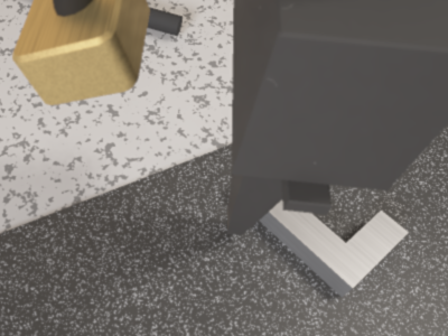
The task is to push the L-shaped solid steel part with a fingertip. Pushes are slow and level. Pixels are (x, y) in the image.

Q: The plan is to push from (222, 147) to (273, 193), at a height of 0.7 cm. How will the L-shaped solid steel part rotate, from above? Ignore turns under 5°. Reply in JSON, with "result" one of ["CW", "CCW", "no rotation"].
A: {"result": "no rotation"}
